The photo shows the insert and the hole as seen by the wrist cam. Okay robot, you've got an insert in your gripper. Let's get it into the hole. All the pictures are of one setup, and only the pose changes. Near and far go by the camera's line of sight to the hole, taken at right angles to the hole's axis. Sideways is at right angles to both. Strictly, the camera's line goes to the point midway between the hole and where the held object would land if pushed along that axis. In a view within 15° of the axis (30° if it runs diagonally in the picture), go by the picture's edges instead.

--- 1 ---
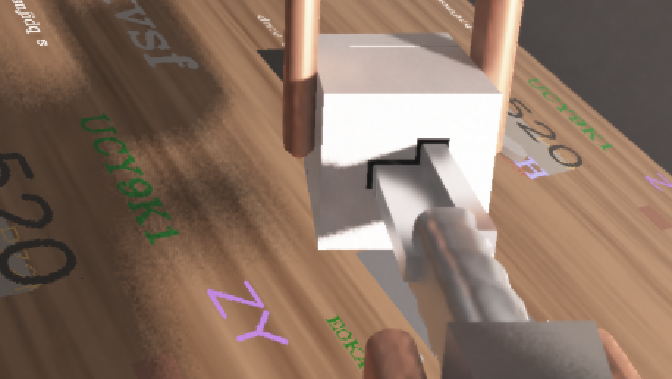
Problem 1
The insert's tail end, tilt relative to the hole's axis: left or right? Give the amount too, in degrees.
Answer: 0.0 degrees

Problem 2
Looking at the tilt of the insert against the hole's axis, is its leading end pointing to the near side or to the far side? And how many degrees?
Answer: 0.0 degrees

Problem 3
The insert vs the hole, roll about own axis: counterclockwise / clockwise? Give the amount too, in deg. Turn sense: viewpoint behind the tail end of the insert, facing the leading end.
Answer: 0.0 degrees
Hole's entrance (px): x=406, y=174

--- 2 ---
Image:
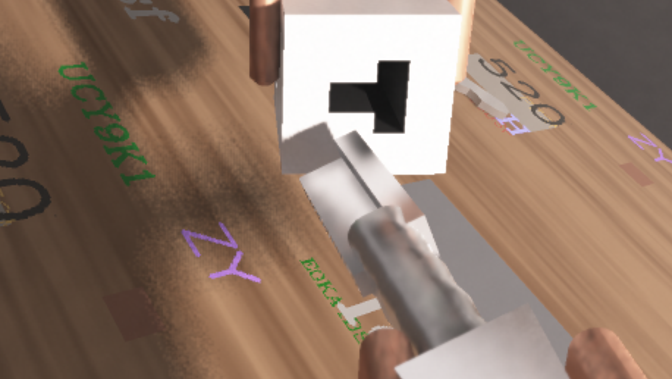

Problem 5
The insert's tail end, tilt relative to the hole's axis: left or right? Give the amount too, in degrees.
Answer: 10.2 degrees right

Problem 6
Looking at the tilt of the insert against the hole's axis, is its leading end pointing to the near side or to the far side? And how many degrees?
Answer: 3.7 degrees to the near side

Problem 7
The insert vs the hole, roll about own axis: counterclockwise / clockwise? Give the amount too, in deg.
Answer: 23.2 degrees counterclockwise
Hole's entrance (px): x=368, y=97

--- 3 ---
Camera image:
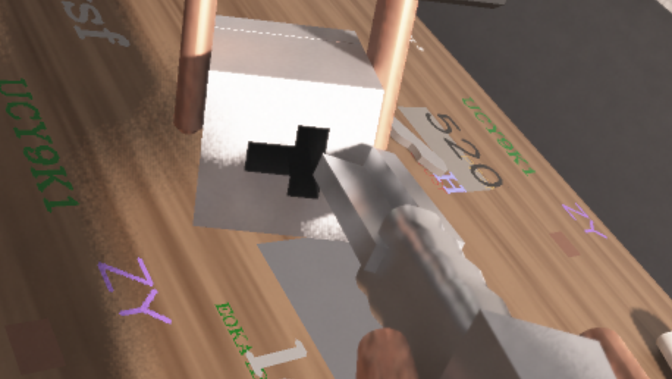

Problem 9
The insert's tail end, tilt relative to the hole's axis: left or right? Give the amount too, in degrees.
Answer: 8.5 degrees right

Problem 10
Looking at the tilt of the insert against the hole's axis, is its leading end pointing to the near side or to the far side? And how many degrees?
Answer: 2.7 degrees to the near side

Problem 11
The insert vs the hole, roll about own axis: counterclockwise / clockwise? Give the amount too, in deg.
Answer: 15.6 degrees clockwise
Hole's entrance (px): x=285, y=160

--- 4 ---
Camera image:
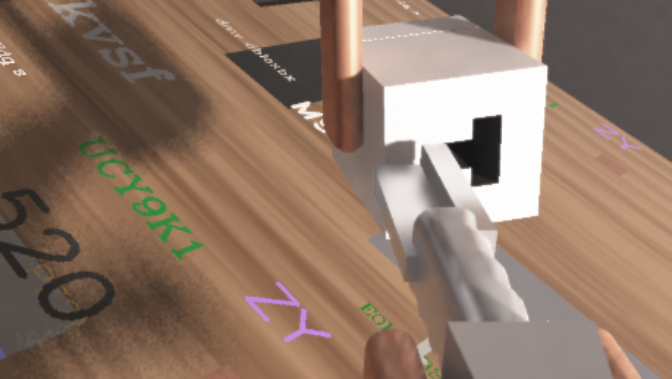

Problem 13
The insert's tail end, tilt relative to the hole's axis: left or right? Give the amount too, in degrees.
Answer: 7.0 degrees left

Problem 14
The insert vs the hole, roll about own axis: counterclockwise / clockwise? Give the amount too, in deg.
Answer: 4.4 degrees clockwise
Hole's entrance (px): x=464, y=154

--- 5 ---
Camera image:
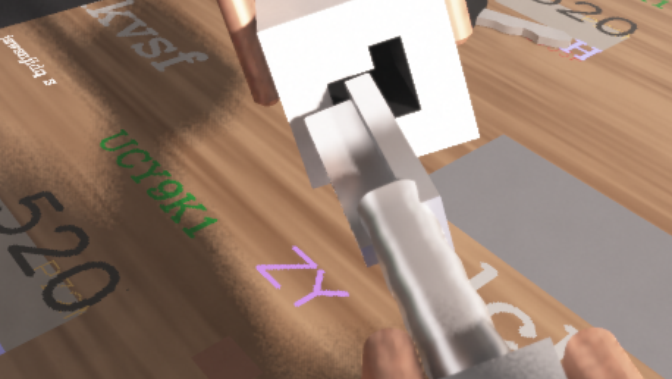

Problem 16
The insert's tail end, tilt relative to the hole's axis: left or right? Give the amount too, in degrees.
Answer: 4.5 degrees right

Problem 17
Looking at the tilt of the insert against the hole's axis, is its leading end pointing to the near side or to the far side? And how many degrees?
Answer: 18.1 degrees to the near side

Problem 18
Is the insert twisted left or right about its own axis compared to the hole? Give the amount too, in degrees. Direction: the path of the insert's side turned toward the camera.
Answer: 1.6 degrees left
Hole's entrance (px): x=371, y=86

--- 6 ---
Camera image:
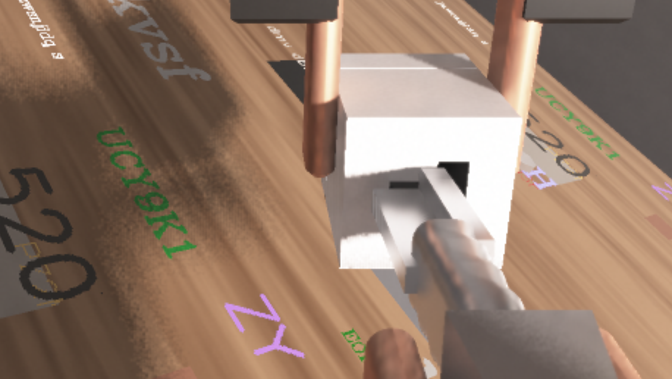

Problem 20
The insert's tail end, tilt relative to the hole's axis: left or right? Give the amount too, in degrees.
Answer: 2.2 degrees right

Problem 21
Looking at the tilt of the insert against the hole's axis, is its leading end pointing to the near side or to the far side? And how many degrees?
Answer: 4.9 degrees to the far side

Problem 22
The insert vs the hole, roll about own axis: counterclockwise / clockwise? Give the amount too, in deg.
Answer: 0.0 degrees
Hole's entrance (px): x=427, y=196

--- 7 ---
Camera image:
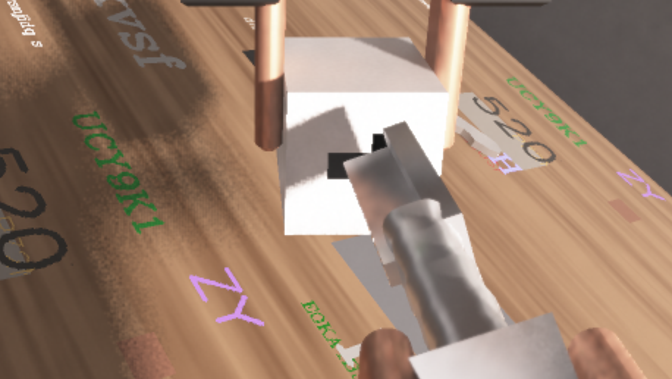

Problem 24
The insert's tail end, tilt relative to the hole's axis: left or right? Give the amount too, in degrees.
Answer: 2.7 degrees right

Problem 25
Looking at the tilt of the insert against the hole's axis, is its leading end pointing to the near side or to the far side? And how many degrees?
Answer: 4.6 degrees to the near side

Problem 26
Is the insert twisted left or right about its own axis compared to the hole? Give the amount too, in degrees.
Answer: 19.3 degrees left
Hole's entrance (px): x=363, y=166

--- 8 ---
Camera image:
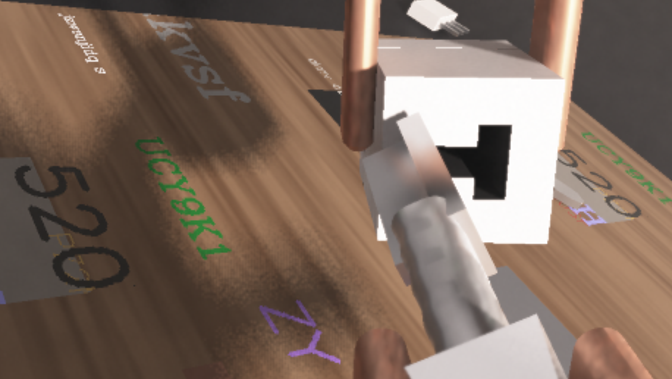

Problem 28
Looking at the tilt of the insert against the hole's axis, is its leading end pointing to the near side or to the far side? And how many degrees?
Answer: 11.7 degrees to the near side

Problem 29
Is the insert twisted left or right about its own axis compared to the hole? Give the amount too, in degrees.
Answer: 28.1 degrees left
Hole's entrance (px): x=468, y=162
